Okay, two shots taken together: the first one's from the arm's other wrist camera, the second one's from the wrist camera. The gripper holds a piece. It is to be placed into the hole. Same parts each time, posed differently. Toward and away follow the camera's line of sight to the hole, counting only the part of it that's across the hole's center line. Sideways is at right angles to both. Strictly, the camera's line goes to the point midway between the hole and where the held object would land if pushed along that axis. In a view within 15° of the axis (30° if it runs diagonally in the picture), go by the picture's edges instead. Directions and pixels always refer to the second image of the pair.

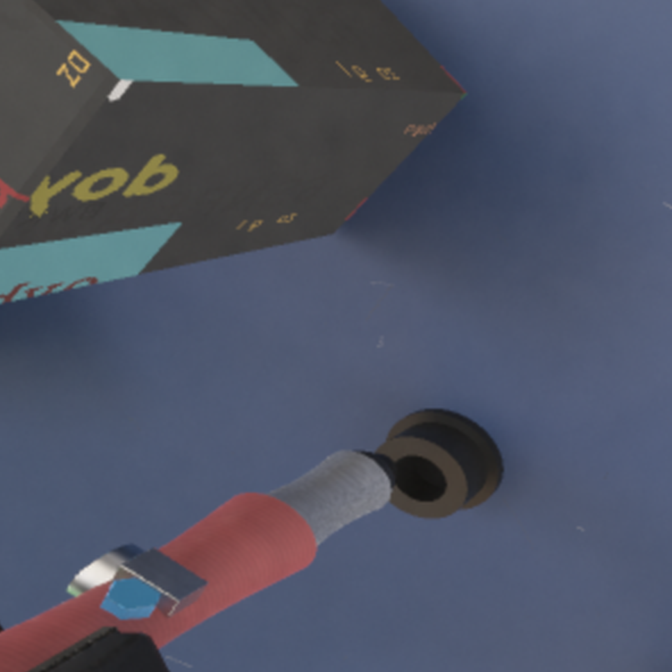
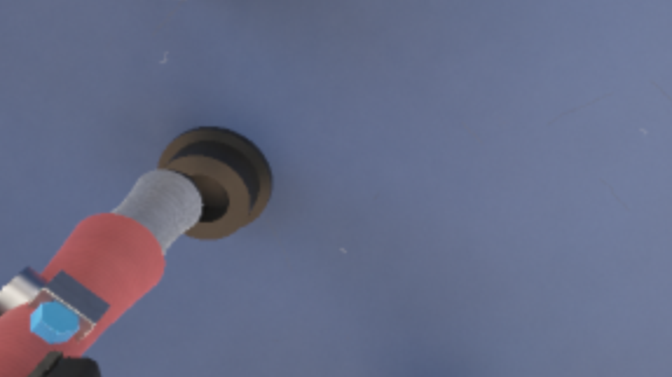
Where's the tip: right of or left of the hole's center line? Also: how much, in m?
0.004 m left
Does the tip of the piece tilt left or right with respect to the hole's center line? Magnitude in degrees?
3° right
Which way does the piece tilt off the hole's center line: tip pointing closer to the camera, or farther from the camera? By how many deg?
2° closer
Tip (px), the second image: (182,184)
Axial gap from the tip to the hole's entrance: 0.007 m

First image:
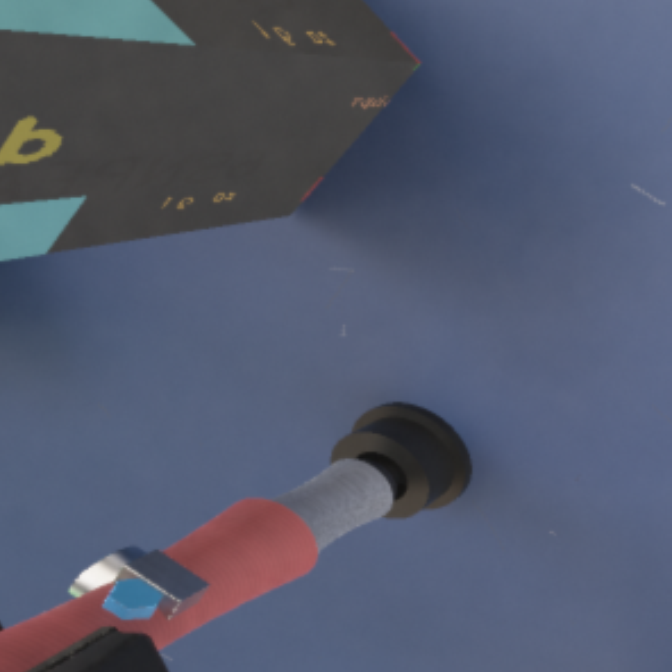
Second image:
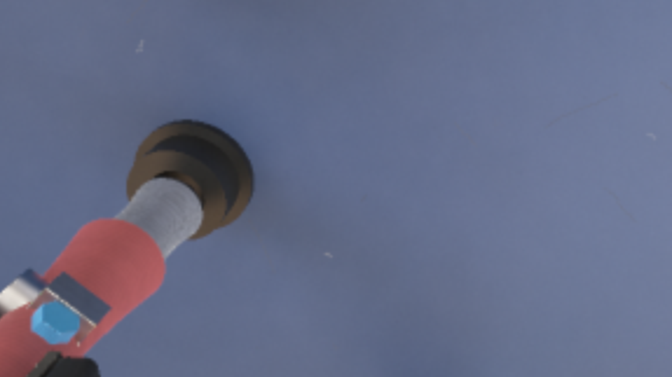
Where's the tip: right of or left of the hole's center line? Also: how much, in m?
0.001 m right
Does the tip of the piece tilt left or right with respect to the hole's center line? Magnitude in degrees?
1° right
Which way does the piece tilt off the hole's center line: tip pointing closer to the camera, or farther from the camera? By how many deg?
2° farther
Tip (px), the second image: (183,194)
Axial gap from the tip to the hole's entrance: 0.000 m

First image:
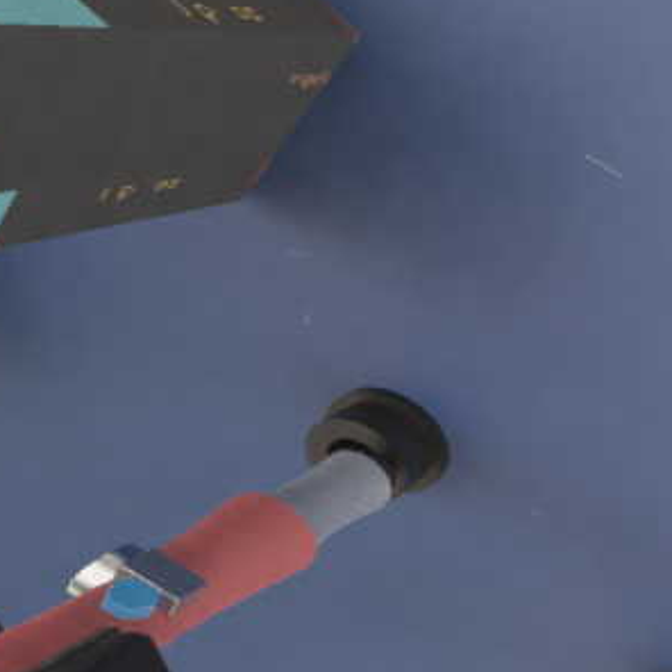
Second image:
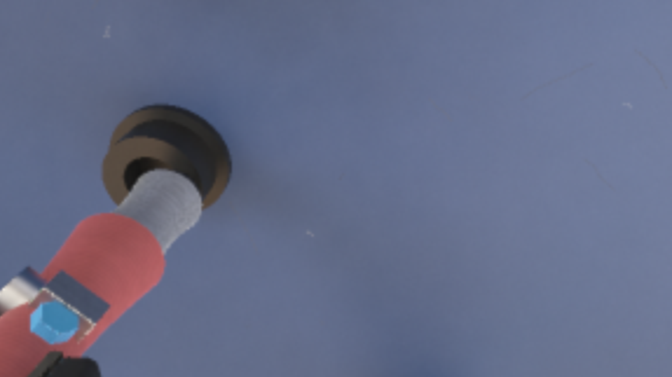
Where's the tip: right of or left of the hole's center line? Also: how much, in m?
0.004 m right
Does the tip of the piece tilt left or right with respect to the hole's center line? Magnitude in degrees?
3° right
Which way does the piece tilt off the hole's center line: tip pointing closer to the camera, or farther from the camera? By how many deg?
2° farther
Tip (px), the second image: (182,184)
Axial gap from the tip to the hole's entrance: 0.001 m

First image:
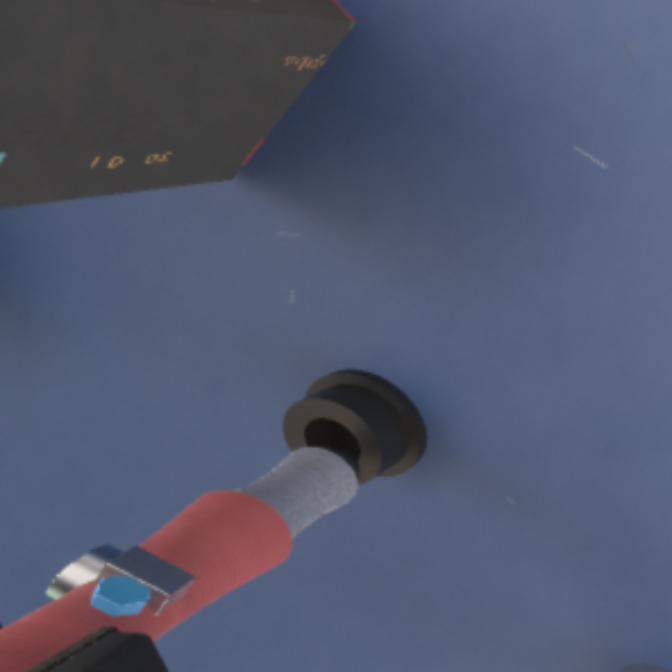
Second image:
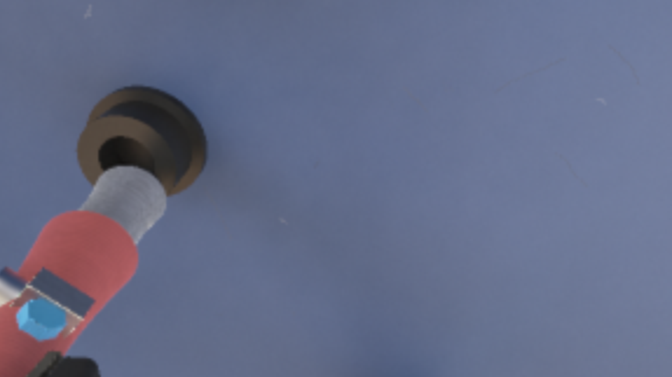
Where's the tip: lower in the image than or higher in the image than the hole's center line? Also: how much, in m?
0.004 m lower
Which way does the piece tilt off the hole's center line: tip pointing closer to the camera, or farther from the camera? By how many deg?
5° farther
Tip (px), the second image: (143,180)
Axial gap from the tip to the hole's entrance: 0.003 m

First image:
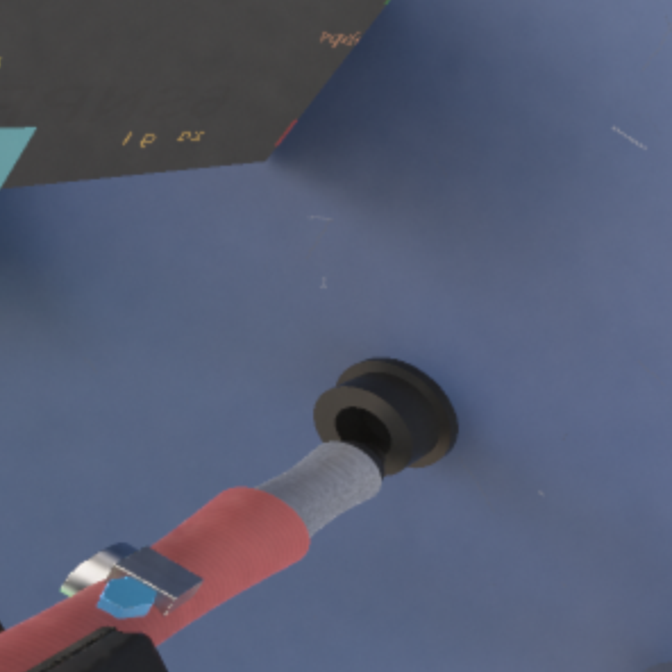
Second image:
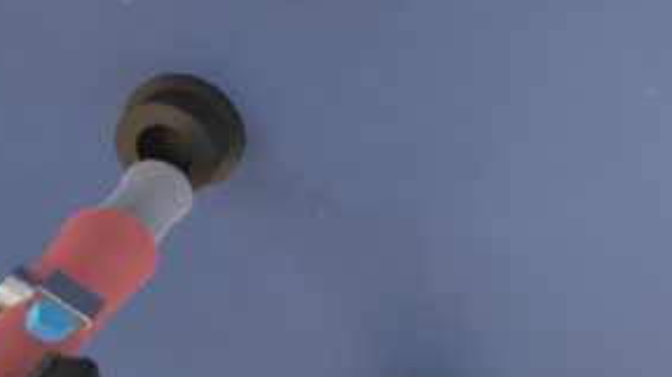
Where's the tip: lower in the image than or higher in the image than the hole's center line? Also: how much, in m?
0.004 m lower
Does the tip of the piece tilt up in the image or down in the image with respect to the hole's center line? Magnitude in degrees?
2° up
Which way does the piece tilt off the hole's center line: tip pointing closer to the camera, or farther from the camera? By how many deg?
1° farther
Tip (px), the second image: (172,174)
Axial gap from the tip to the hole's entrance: 0.001 m

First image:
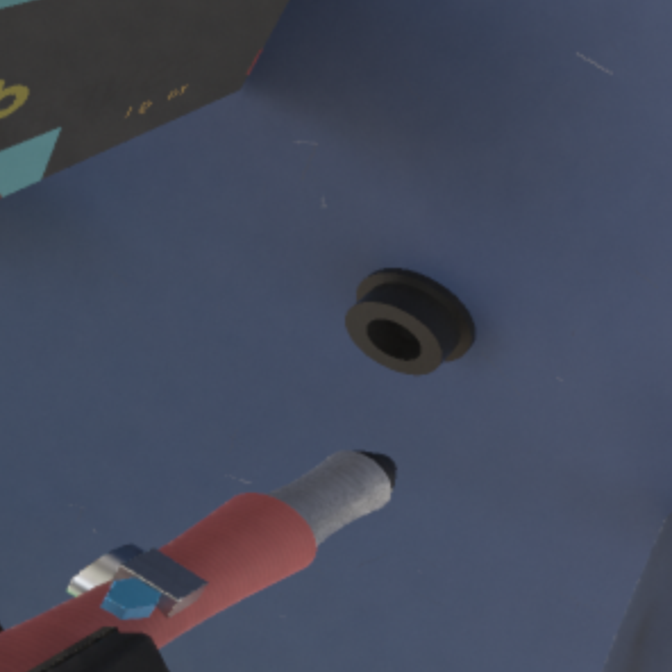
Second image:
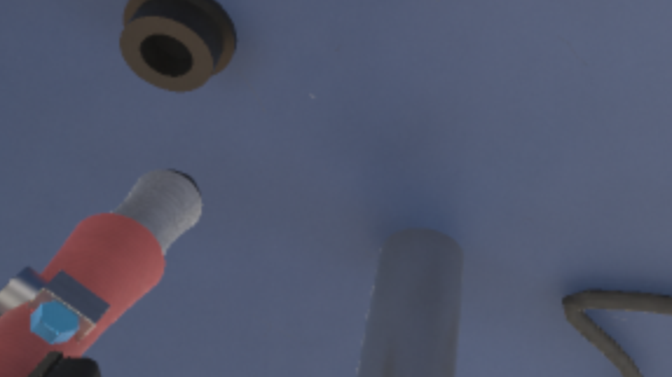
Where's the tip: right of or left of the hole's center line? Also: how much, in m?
0.012 m right
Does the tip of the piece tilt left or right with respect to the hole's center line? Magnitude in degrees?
11° right
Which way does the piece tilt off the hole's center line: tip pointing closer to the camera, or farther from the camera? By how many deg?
15° farther
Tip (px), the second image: (182,184)
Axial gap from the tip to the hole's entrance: 0.026 m
